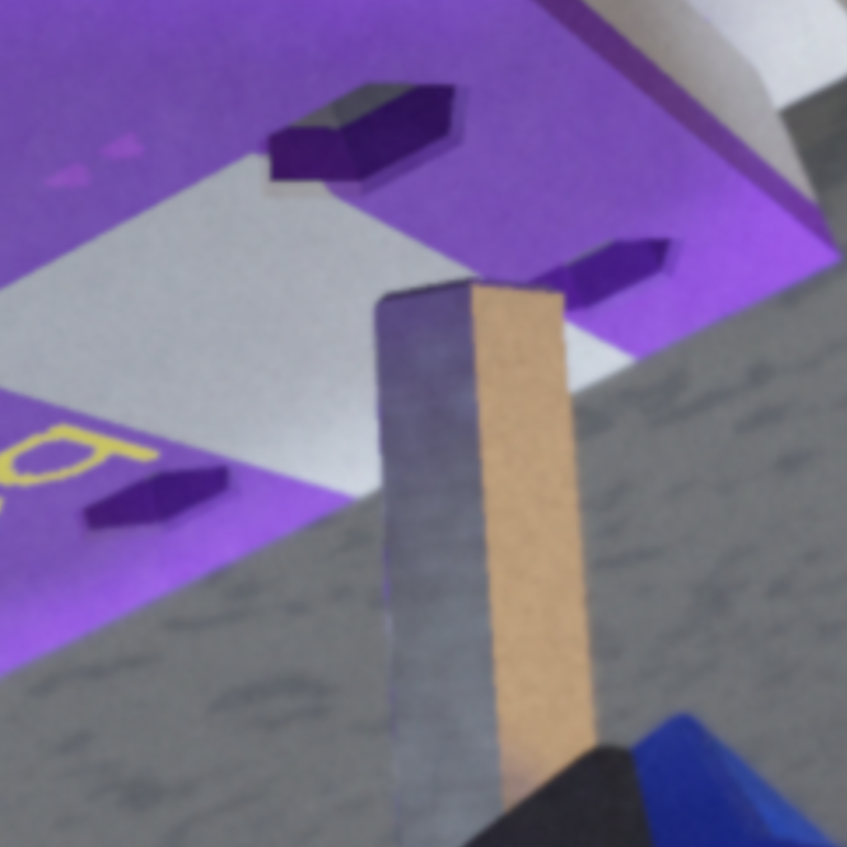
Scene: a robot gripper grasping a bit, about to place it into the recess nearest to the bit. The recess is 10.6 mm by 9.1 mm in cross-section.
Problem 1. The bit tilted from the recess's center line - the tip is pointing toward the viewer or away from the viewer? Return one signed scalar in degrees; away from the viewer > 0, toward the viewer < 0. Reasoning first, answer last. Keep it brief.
If it were straight, the bit would be seen about 69° from end-on
It's seen about 76° from end-on
Its rear end leans 76 - 69 = 7° away from the viewer, so its tip points toward the viewer
So: -7

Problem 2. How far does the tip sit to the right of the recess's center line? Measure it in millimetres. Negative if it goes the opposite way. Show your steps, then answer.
Tip at (465, 300), recess at (364, 142)
Gap along the axis ≈ 9.4 mm
Pushed straight in, it lands at (402, 128)
Its miss has a component of 40.2 px to the right
Scale that way ≈ 21.11 px/mm
Offset = 40.2 / 21.11 = 1.9 mm
So: 1.9

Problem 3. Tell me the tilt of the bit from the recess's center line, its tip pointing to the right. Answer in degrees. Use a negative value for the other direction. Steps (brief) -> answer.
Tip at (465, 300)
20 mm back along its center line: (492, 742)
If it were straight, that would be at (613, 707)
The difference has a component of 127.3 px to the left
At about 23.18 px/mm, that's 127.3 / 23.18 = 5.5 mm
Its rear end leans asin(5.5 / 20) = 16° that way, so its tip points to the right
So: 16

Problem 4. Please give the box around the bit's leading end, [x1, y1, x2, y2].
[384, 277, 547, 321]

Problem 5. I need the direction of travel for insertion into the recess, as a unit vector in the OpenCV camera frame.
[-0.34, -0.86, 0.37]

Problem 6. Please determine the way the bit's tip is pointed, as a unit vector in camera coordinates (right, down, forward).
[-0.07, -0.96, 0.27]

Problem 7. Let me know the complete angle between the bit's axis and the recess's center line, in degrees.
17
